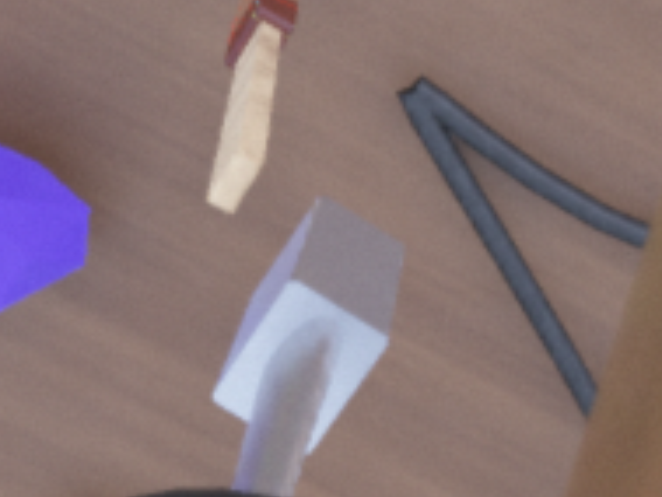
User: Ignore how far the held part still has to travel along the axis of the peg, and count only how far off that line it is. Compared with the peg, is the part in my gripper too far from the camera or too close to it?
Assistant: It's too far from the camera.
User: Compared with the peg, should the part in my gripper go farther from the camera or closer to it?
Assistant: It should go closer to the camera.
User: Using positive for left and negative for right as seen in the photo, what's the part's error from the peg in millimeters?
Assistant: -8.8 mm
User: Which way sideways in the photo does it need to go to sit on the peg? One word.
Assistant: left
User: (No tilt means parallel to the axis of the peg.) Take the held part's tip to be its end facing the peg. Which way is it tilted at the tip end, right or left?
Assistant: right
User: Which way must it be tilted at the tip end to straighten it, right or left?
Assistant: left
